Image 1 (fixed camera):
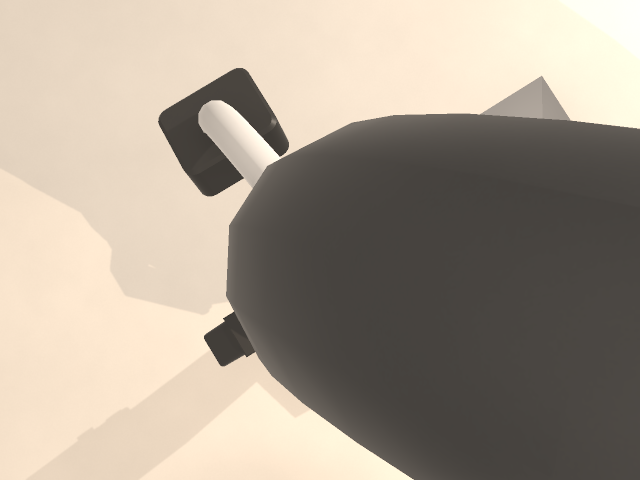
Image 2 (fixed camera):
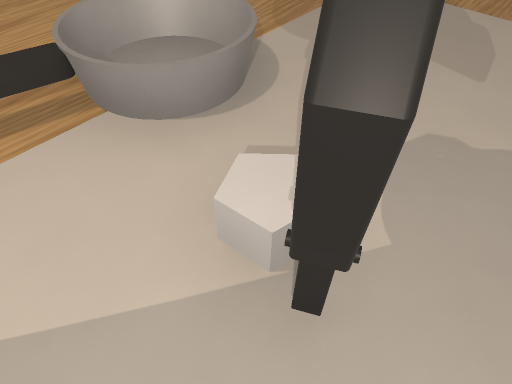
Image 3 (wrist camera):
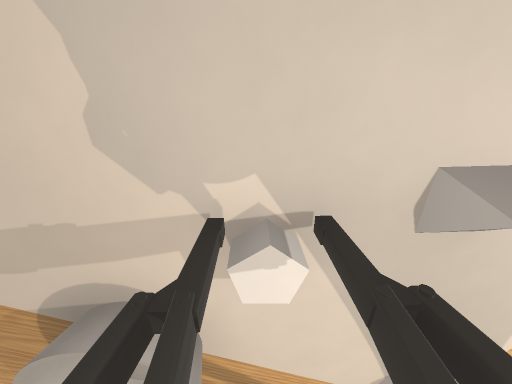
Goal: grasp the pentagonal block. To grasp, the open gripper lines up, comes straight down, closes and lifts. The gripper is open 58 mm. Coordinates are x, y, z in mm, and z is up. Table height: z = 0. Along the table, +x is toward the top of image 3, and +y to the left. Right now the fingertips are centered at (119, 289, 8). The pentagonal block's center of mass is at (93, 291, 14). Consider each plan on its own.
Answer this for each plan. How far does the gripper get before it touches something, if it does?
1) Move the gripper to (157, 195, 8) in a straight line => About 77 mm
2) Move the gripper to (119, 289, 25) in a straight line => All the way
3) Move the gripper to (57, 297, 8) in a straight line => All the way
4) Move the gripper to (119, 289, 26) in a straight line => All the way
